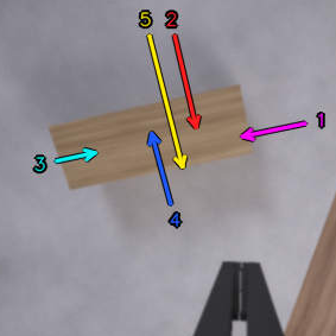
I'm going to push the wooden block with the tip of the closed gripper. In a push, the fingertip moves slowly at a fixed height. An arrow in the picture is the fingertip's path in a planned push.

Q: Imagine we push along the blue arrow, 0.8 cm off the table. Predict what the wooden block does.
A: It slides, and turns clockwise by about 15° (seen from above).
